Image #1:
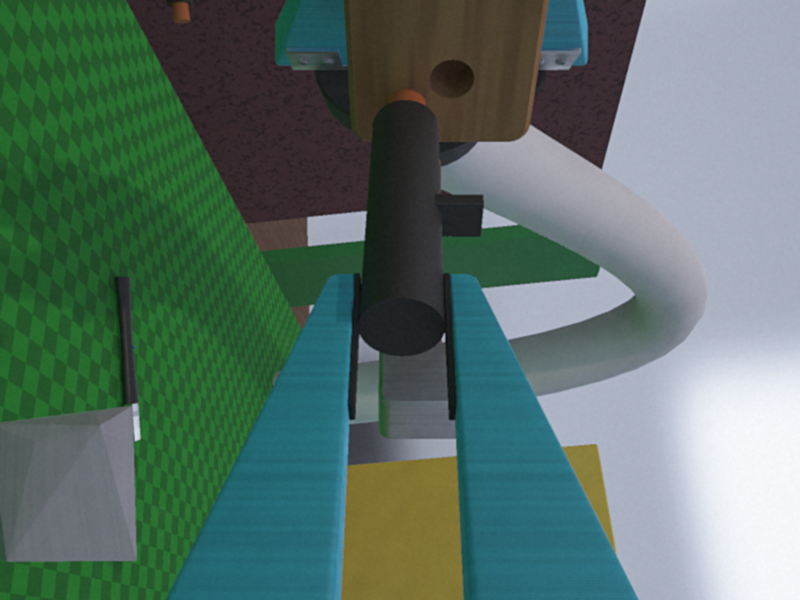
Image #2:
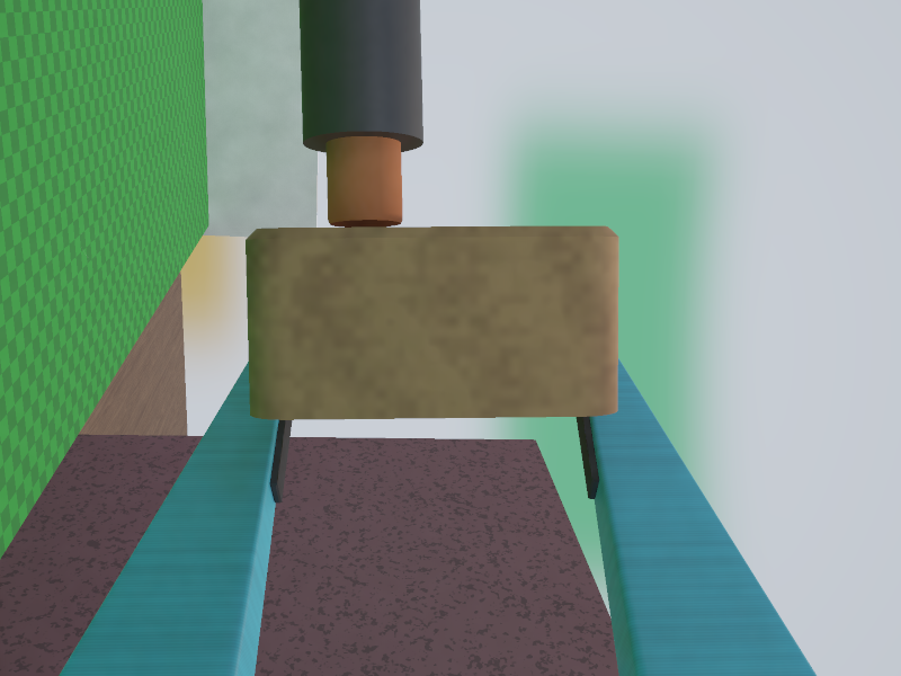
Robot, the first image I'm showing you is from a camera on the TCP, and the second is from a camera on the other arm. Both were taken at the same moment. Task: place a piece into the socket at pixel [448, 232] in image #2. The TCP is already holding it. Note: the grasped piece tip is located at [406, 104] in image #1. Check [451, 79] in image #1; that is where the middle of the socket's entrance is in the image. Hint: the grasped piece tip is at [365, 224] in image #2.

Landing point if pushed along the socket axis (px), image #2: [365, 231]
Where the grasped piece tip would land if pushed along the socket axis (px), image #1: [406, 102]

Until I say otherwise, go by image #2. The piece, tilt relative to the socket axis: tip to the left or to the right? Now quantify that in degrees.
Right, 1°
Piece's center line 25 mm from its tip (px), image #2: [360, 36]

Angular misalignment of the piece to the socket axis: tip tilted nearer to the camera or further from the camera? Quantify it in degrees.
Nearer, 4°

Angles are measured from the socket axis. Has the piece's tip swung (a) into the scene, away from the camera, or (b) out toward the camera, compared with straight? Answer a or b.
b

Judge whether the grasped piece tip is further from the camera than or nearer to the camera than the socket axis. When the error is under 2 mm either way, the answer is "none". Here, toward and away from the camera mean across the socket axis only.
Nearer
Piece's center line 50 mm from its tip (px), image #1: [403, 236]
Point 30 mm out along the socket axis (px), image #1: [457, 158]
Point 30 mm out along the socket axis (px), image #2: [446, 15]
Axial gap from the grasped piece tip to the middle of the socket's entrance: 1.0 mm
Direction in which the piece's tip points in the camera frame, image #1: [0.02, -0.72, 0.70]

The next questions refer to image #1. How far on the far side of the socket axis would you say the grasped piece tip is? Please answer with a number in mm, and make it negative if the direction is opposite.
6.0

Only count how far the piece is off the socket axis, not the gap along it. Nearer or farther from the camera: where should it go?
nearer
